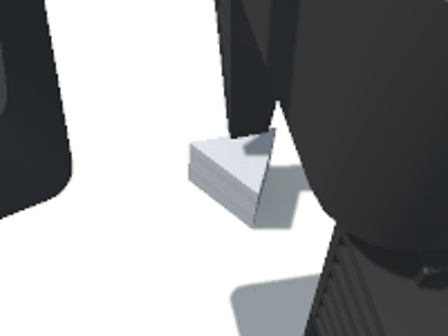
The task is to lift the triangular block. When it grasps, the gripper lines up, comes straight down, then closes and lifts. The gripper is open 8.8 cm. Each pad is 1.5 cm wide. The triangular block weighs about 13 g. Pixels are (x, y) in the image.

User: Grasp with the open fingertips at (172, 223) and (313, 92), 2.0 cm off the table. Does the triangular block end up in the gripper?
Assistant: Yes.
